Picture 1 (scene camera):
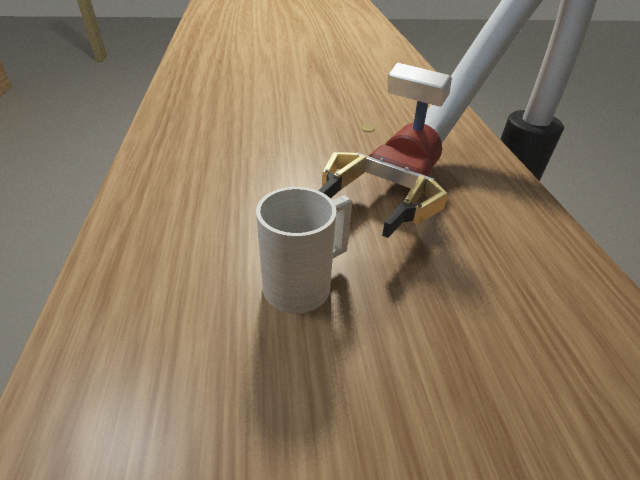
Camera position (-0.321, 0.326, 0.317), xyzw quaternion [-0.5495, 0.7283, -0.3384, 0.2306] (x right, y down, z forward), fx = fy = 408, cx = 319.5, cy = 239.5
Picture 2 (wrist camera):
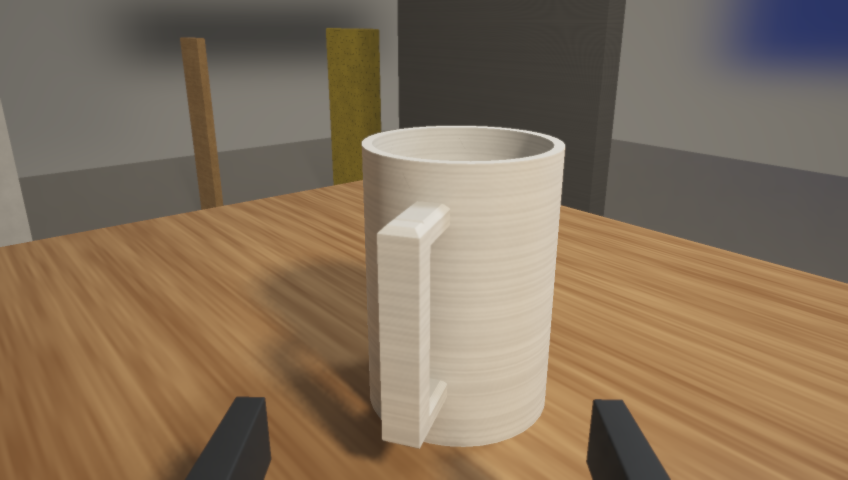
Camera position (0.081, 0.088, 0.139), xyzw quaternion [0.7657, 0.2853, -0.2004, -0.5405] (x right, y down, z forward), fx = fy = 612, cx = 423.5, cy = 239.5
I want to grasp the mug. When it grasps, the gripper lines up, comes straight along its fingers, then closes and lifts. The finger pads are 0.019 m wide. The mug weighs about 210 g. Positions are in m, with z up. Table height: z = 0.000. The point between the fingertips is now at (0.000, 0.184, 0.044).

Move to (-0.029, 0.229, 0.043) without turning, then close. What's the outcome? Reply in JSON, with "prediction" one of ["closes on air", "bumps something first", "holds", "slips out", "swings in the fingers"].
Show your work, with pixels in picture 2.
Open fingertips: (331, 333) and (572, 335)
Their height above the table: 0.043 m
Way in: clear.
The fingers overlap it by 0.029 m from their tips.
Width at the pads: 0.024 m
Once gripped, the pads press on it head-on.
Weight: about 210 g
Center of mass: (454, 296)
The pads can hold that.
Answer: {"prediction": "holds"}

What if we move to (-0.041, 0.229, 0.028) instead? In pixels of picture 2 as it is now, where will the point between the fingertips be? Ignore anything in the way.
(421, 362)

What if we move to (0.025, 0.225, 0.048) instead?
(598, 384)
